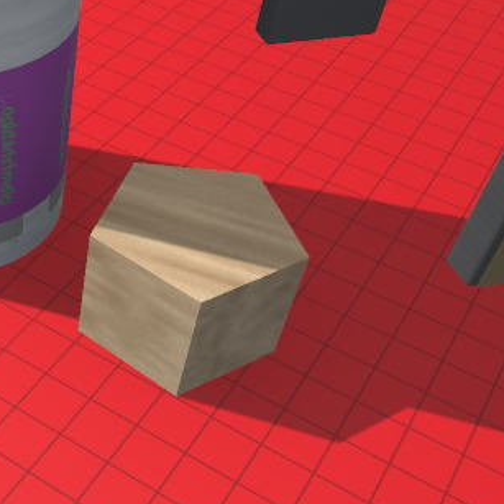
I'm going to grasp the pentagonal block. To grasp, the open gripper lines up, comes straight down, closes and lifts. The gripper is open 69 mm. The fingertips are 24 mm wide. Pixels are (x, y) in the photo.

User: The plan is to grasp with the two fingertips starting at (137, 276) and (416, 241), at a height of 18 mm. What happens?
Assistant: A finger hits the pentagonal block on the way in.
